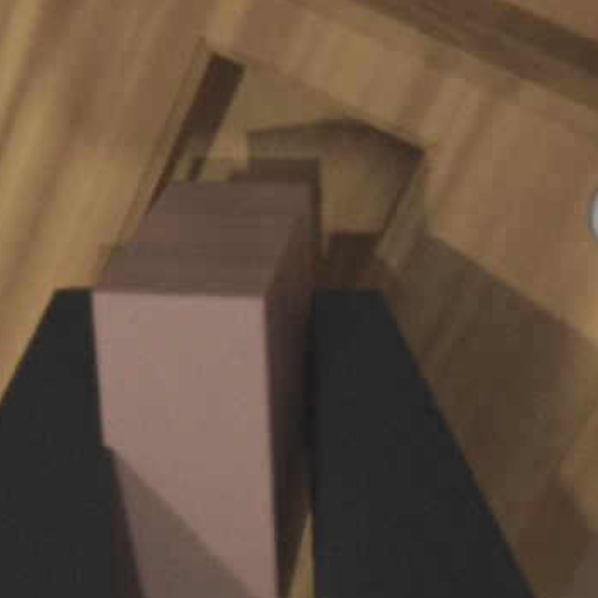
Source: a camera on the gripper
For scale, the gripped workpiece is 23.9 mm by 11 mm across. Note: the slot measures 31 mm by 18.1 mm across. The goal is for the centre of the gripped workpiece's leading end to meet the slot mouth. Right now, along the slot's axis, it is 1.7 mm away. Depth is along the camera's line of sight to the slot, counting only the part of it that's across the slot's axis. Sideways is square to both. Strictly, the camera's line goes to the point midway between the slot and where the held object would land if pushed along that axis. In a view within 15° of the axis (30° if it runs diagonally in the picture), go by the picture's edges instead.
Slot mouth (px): (239, 272)
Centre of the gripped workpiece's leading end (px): (246, 324)
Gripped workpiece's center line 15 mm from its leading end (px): (208, 416)
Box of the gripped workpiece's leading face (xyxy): [170, 179, 320, 463]
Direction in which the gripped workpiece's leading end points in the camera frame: [0.21, -0.25, 0.94]
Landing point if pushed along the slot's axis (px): (250, 315)
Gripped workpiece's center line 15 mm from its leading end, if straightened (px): (203, 415)
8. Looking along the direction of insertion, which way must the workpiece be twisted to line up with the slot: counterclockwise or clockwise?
clockwise
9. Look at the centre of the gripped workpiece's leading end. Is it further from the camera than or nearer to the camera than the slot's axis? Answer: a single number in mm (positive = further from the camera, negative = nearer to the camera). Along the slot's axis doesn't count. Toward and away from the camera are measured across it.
3
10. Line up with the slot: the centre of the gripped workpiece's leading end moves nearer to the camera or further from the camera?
Nearer
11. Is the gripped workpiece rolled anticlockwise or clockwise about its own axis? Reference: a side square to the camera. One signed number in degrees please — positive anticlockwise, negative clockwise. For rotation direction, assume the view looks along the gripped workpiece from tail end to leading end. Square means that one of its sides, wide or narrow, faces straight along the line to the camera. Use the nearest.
23
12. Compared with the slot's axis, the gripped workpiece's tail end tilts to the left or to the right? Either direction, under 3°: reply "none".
none
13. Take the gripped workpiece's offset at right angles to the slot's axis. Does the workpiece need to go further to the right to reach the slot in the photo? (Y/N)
N
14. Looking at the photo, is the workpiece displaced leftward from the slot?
No
